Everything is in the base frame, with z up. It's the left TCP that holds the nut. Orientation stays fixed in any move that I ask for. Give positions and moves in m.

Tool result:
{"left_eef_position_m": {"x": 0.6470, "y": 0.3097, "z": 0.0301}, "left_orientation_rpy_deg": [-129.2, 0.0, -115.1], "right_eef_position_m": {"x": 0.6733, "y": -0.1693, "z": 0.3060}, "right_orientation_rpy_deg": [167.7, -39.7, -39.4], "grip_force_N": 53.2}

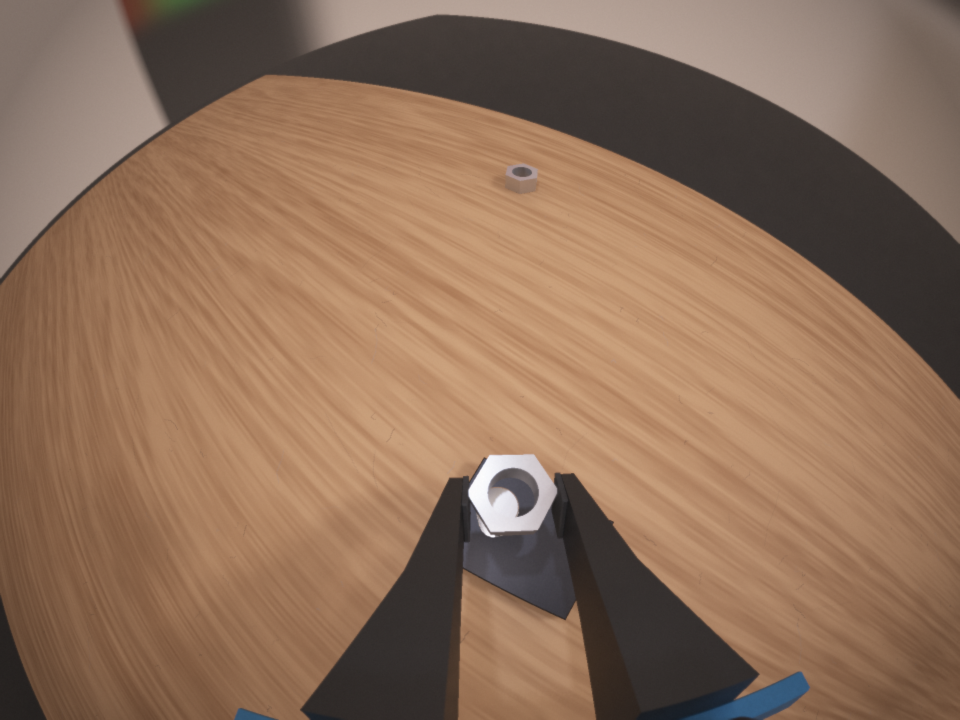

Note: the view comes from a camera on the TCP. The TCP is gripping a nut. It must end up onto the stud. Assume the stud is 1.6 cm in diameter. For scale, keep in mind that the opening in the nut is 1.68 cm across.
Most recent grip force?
53.2 N
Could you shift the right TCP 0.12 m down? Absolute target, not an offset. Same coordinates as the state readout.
{"x": 0.6733, "y": -0.1693, "z": 0.1860}
